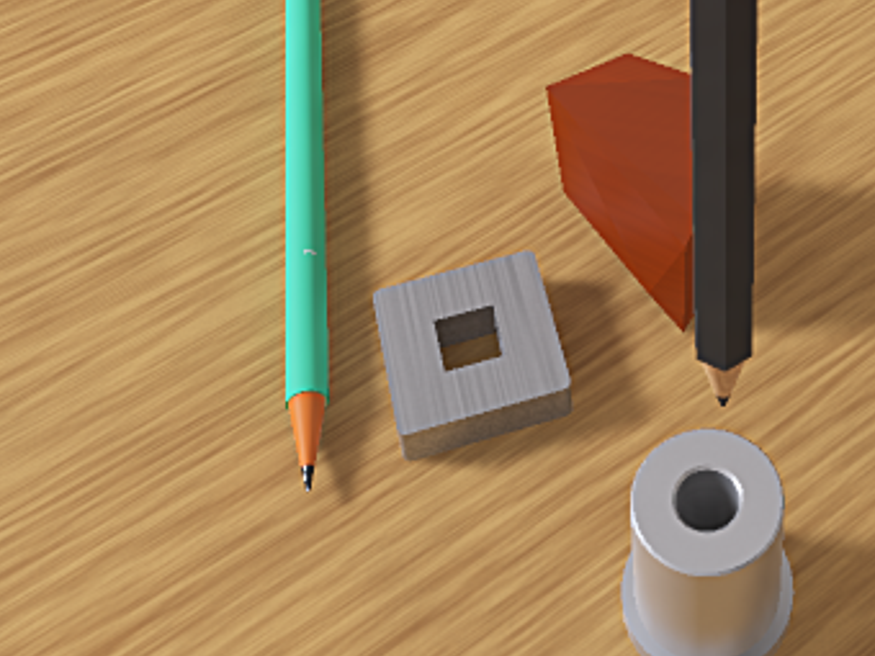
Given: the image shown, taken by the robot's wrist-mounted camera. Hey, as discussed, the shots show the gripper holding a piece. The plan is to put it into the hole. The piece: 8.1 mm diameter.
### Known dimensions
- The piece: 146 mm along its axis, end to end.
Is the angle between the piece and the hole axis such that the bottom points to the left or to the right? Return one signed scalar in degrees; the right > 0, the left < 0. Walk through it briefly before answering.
Bottom at [723, 403]
50 mm back along its center line: [723, 139]
If it were straight, that would be at [725, 151]
The difference has a component of 2.2 px to the left
At about 8.82 px/mm, that's 2.2 / 8.82 = 0.2 mm
Its top leans asin(0.2 / 50) = 0° that way
Answer: 0
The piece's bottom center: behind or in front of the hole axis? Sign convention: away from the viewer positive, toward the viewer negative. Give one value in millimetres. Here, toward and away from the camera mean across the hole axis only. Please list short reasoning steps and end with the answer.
Bottom at [723, 403], hole at [707, 498]
Gap along the axis ≈ 31.8 mm
Pushed straight in, it lands at [722, 530]
Its miss has a component of 32.5 px toward the viewer
Scale that way ≈ 6.72 px/mm
Offset = 32.5 / 6.72 = 4.8 mm
Answer: -4.8
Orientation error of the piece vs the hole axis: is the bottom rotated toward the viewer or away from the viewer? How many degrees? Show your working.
If it were straight, the piece would be seen about 32° from end-on
It's seen about 34° from end-on
Its top leans 34 - 32 = 2° away from the viewer, so its bottom points toward the viewer
Answer: toward, 2 degrees
